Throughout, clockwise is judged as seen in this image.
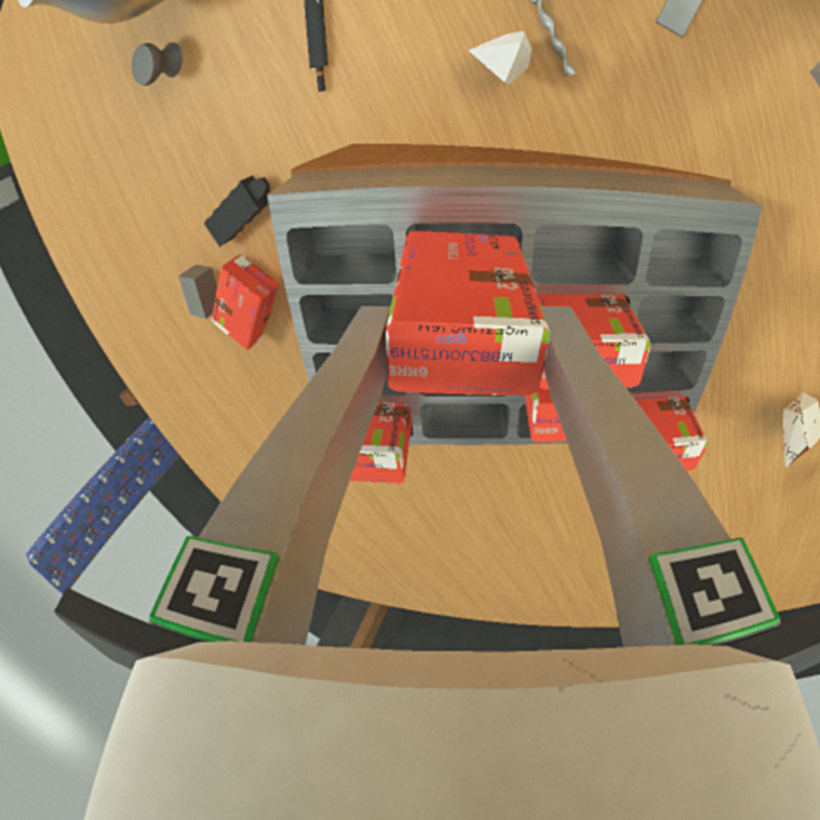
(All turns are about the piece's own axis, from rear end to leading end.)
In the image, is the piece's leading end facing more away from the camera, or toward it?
Away
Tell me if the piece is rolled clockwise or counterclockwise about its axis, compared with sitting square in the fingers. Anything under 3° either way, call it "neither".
Clockwise
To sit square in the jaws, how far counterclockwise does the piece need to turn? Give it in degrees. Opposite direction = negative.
4
